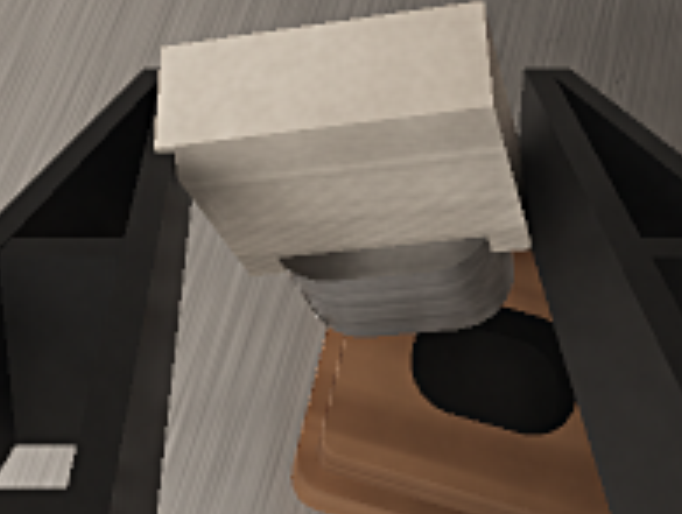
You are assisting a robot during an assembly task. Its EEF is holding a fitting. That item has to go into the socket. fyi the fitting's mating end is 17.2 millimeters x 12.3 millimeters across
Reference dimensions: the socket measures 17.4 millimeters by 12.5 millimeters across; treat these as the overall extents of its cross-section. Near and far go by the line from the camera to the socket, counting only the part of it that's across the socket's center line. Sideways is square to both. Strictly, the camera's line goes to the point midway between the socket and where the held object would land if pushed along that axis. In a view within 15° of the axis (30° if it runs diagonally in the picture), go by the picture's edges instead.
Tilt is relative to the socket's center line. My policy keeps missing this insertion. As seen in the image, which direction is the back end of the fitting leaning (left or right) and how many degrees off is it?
Left, 17.8 degrees
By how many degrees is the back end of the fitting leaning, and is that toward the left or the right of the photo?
17.8°, toward the left.
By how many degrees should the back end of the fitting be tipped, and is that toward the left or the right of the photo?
17.8°, toward the right.
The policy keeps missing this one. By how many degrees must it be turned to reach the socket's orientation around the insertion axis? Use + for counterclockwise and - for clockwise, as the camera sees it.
-15.2°
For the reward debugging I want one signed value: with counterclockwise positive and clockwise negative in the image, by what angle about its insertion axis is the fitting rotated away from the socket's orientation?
15.2°
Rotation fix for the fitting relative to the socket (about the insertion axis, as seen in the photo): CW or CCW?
CW
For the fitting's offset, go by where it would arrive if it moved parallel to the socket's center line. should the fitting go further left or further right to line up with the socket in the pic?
further right
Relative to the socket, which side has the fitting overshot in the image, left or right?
Left
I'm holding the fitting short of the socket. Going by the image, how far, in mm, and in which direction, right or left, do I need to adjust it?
11.2 mm, right
